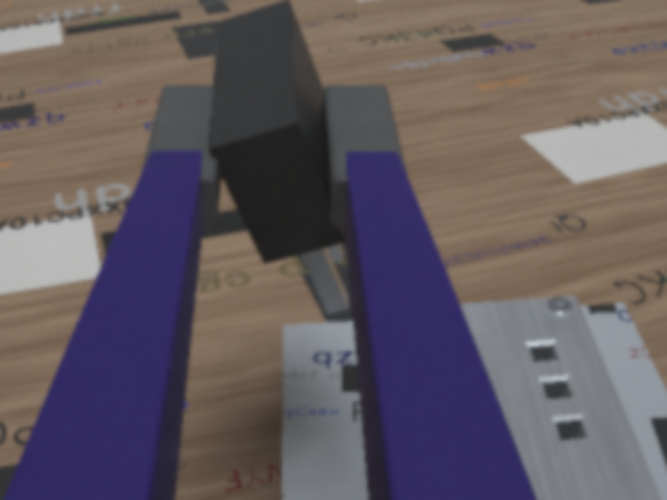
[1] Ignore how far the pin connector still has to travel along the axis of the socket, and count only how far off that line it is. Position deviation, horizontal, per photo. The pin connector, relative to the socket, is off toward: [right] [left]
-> Left
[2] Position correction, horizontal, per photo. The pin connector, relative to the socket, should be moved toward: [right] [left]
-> Right
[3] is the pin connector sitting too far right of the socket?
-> no
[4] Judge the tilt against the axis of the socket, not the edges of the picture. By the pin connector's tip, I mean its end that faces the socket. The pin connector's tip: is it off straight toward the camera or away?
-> Away, by 12°.
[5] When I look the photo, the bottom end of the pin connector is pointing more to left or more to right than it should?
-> right
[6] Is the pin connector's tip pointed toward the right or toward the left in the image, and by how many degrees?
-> Toward the right, 14°
